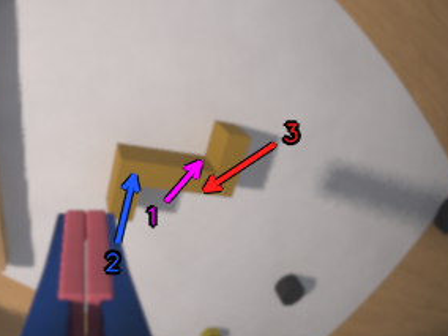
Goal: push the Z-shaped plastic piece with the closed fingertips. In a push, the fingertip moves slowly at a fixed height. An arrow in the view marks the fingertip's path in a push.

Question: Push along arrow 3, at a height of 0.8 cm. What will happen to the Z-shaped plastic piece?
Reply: It slides, and turns clockwise by about 15° (seen from above).
